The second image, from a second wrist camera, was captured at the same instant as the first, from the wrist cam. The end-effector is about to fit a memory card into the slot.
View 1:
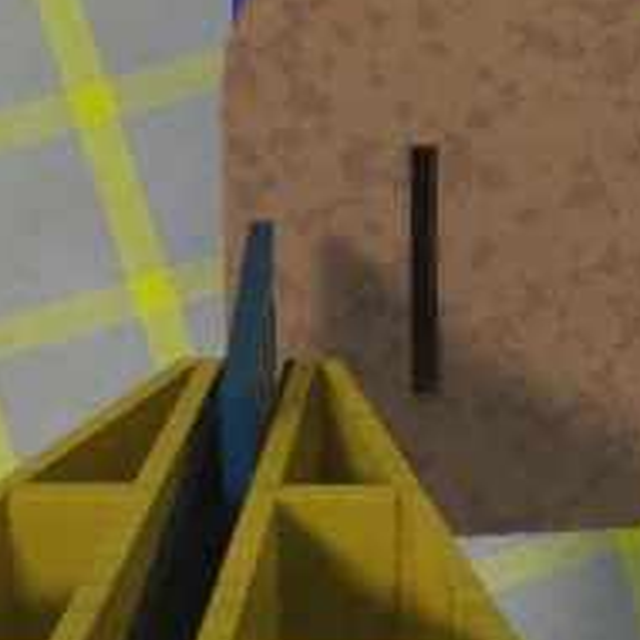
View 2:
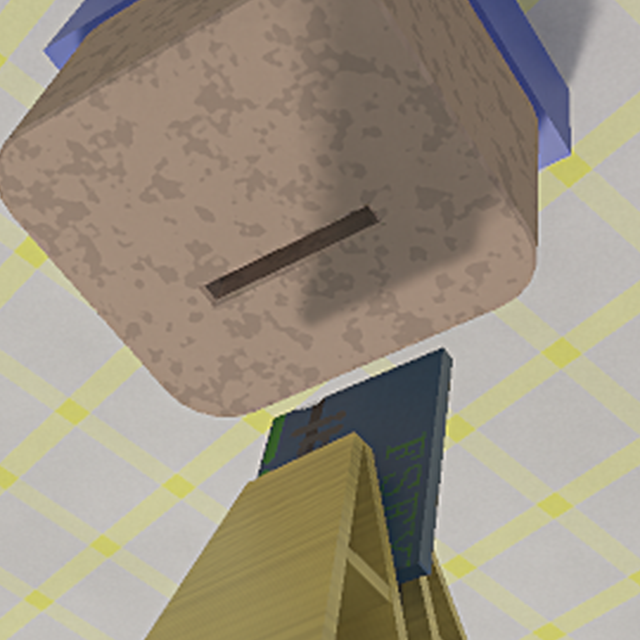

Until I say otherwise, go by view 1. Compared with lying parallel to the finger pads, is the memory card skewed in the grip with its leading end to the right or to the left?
left
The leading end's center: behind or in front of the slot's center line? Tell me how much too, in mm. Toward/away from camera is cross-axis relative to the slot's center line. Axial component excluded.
behind, 2.2 mm
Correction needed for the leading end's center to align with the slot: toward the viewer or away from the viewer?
toward
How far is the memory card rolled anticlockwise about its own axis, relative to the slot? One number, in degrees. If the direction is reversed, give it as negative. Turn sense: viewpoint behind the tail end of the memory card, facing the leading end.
0
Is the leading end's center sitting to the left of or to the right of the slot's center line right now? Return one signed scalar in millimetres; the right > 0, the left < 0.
-14.6
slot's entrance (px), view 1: (425, 274)
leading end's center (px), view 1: (264, 354)
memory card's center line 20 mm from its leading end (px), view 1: (251, 474)
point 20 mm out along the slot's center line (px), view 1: (442, 367)
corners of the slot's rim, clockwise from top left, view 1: (411, 148), (439, 147), (438, 396), (411, 397)
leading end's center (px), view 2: (360, 388)
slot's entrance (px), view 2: (288, 257)
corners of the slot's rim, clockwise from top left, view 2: (203, 287), (367, 208), (379, 224), (215, 302)
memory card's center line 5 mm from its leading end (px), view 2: (355, 417)
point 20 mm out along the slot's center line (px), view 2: (255, 361)
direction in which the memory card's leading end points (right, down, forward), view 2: [0.12, -0.55, 0.83]
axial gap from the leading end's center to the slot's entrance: 10.5 mm
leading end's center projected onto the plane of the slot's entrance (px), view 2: (371, 334)
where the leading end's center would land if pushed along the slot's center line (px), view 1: (269, 306)
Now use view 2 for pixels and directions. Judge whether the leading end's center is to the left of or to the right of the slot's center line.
right
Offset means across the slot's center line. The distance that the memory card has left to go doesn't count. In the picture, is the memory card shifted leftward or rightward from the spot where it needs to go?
It's shifted rightward.
